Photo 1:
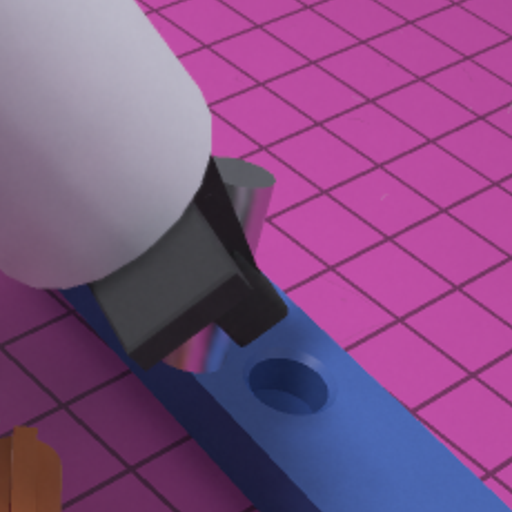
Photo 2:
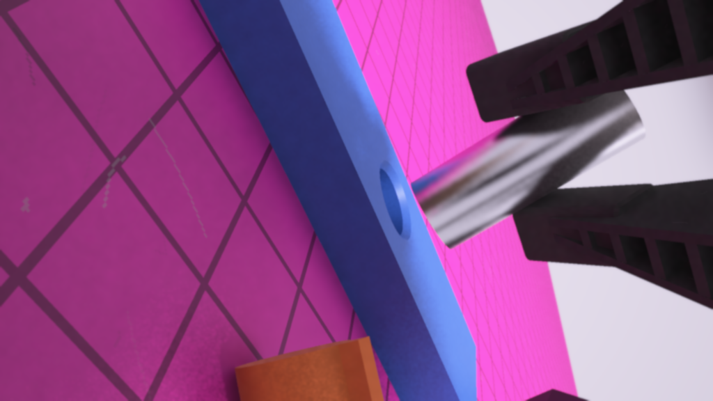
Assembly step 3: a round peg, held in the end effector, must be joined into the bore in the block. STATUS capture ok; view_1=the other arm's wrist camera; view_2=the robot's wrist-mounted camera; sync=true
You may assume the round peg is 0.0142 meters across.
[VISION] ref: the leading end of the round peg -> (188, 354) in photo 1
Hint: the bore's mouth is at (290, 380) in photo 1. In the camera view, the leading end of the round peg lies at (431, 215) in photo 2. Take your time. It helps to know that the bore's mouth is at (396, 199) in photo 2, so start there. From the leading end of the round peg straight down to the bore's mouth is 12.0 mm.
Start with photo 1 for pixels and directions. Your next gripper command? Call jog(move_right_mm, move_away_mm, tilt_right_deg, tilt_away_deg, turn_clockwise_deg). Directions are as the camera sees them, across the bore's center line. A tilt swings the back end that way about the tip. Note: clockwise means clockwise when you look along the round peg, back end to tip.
jog(20.0, 14.9, 1, -16, 0)
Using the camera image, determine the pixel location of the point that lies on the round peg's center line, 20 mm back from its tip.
(213, 258)
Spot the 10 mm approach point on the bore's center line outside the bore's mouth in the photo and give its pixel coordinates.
(303, 344)
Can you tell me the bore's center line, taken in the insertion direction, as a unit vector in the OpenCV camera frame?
[-0.09, 0.73, 0.68]
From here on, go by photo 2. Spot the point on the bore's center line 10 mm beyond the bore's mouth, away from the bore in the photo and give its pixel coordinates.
(437, 187)
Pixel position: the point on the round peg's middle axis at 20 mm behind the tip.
(529, 157)
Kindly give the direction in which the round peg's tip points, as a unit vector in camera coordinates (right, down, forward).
[-0.83, 0.52, 0.21]
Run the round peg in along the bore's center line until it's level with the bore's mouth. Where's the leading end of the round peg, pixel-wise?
(370, 232)
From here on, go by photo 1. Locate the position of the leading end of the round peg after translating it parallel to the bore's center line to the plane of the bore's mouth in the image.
(175, 398)
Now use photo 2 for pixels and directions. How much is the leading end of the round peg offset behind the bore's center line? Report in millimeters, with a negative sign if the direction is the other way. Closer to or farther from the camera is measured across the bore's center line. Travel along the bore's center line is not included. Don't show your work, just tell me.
-24.4
